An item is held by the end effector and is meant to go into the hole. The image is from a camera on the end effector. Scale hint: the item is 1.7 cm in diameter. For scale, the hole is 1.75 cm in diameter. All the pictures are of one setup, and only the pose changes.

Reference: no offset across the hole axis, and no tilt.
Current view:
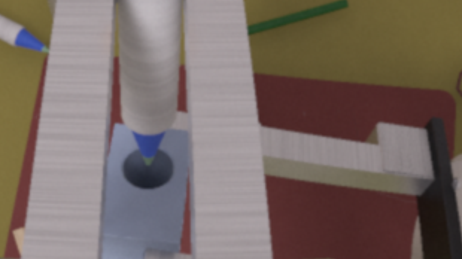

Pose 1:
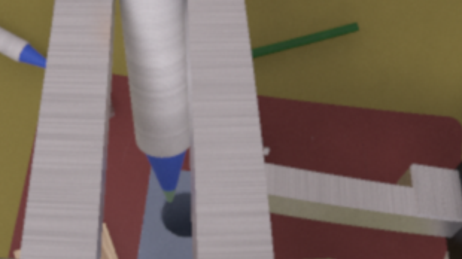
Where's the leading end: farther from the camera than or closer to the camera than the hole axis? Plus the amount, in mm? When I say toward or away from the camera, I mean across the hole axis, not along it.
0.0 mm

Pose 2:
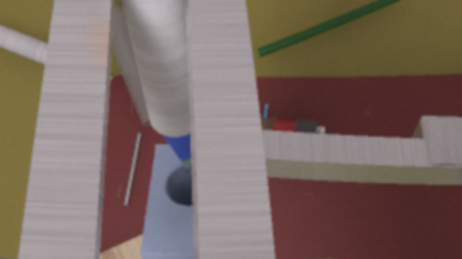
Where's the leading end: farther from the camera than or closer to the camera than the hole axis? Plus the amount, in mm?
0.0 mm

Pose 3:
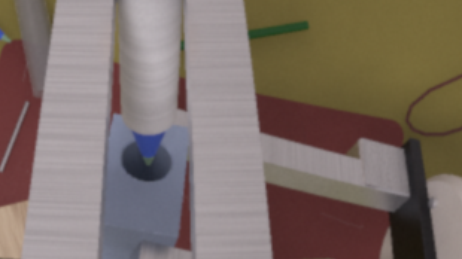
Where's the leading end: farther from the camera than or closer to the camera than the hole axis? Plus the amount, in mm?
Closer, 1.7 mm

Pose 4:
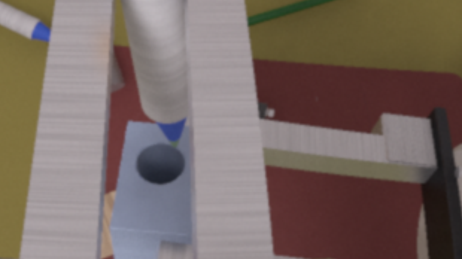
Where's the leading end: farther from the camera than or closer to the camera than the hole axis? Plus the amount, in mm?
Closer, 0.2 mm

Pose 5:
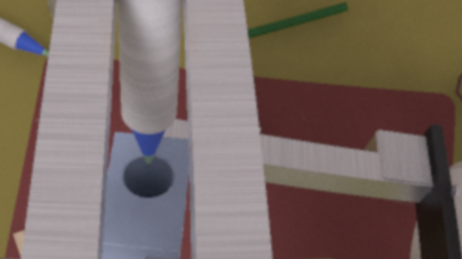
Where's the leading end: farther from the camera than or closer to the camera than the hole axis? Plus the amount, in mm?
Farther, 2.3 mm

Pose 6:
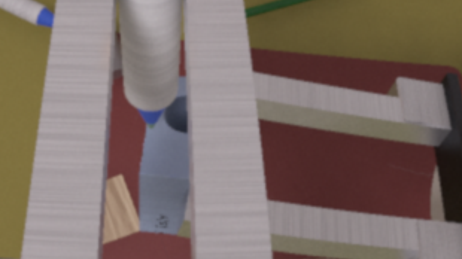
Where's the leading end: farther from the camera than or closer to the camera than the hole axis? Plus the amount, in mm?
Closer, 9.2 mm

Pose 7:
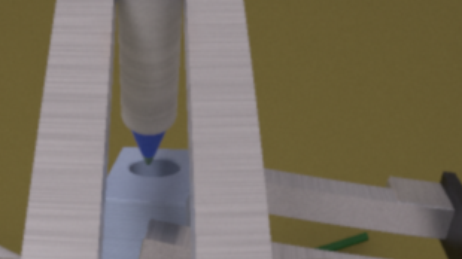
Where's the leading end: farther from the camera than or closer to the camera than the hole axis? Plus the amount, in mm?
Closer, 1.1 mm
